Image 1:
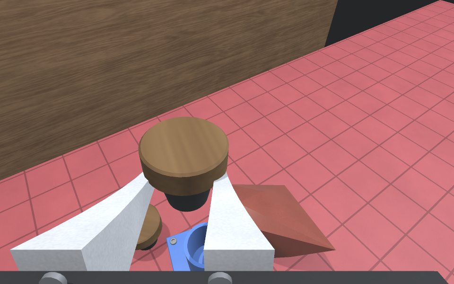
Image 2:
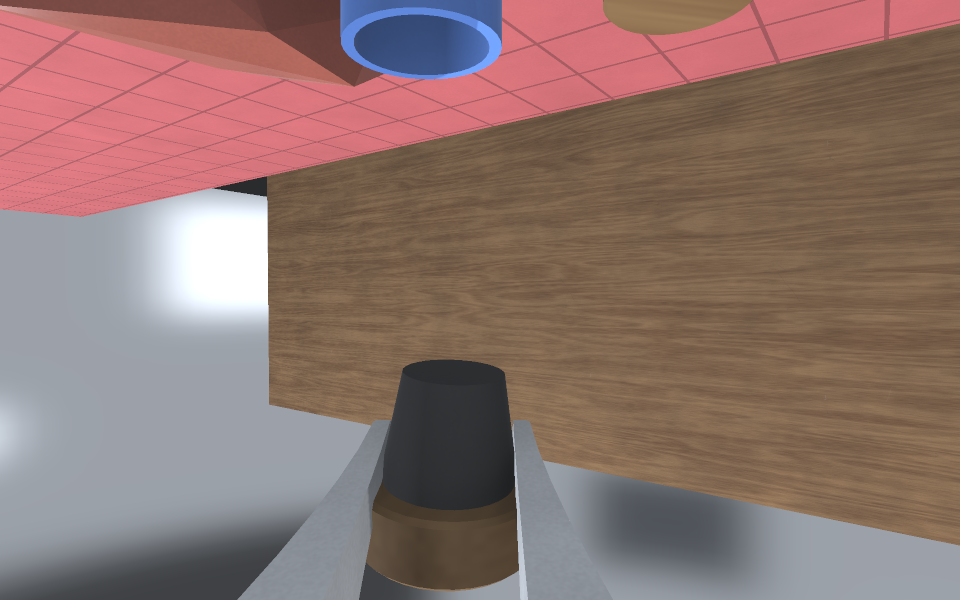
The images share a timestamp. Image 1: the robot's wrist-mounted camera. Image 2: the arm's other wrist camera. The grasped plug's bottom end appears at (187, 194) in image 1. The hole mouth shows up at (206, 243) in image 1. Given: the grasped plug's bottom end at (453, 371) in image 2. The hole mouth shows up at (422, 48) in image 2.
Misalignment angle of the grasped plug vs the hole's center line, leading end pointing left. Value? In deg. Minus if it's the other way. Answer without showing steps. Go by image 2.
-3
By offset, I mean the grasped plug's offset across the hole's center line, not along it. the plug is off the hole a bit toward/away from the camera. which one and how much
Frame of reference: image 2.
toward, 1.0 mm
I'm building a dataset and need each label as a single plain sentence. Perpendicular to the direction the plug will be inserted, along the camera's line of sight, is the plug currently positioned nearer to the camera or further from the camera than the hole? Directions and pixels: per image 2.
It is positioned nearer to the camera.
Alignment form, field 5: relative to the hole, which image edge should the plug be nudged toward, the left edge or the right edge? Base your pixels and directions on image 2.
Left edge
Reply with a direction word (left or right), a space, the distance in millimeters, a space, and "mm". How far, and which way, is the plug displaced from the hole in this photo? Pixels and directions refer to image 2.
right 6.1 mm
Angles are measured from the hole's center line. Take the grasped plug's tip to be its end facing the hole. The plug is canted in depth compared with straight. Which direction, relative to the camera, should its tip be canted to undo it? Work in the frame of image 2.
Away from the camera
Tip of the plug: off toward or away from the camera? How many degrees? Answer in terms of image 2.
Toward, 6°
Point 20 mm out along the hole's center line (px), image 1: (205, 231)
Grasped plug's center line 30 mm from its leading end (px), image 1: (185, 151)
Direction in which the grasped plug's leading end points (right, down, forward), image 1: [-0.06, 0.75, 0.66]
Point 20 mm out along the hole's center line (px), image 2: (422, 148)
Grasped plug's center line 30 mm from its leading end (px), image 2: (447, 511)
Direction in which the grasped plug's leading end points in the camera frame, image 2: [0.05, -0.99, -0.12]
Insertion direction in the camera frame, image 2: [0.00, -1.00, -0.02]
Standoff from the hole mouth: 65.1 mm
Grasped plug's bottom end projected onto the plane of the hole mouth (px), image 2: (452, 47)
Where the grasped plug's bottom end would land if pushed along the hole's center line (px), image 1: (197, 244)
